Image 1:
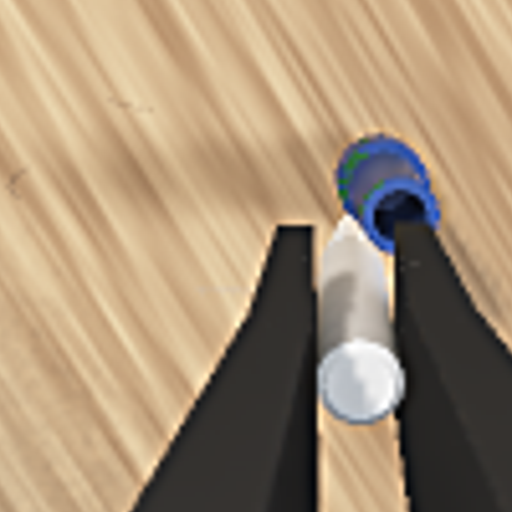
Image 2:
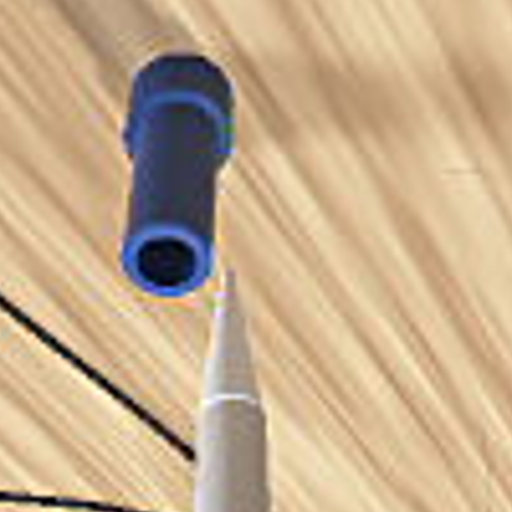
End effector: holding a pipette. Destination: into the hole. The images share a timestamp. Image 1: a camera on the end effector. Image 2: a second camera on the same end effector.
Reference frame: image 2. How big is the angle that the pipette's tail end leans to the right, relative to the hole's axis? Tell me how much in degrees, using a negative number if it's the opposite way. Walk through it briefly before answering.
Tip at [228, 271]
30 mm back along its center line: [231, 422]
If it were straight, that would be at [221, 426]
The difference has a component of 9.6 px to the right
At about 8.12 px/mm, that's 9.6 / 8.12 = 1.2 mm
Its tail end leans asin(1.2 / 30) = 2° that way, so its tip points to the left
So: 2
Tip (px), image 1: [347, 220]
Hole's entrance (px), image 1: [400, 216]
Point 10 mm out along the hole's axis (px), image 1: [406, 228]
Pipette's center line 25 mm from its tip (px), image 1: [350, 257]
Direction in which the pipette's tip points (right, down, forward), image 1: [0.02, -0.16, 0.99]
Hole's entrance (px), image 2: [166, 262]
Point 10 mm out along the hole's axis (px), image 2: [162, 309]
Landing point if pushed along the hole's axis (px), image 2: [228, 261]
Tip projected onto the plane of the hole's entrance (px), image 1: [346, 217]
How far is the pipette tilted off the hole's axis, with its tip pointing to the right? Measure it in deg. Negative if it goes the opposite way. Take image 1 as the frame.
2
